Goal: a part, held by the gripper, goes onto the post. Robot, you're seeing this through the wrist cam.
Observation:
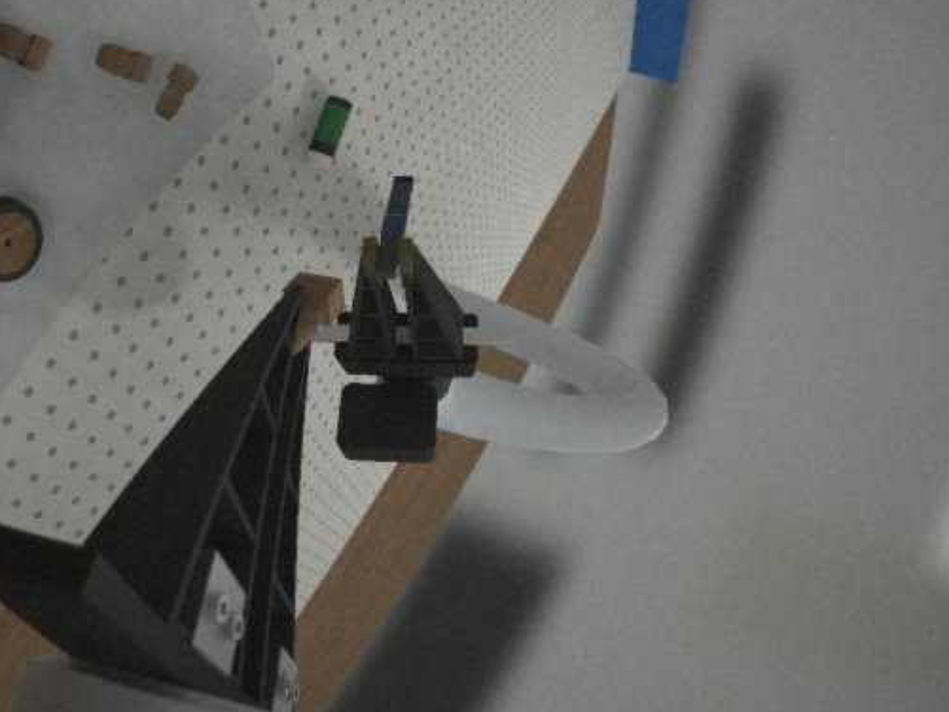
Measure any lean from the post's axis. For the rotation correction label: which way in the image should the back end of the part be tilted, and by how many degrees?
Right, 15°
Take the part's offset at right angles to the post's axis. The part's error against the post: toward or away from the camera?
Toward
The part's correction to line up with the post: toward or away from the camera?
Away
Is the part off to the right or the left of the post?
It's off to the left.
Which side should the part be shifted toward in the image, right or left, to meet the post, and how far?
Right, 21.0 mm
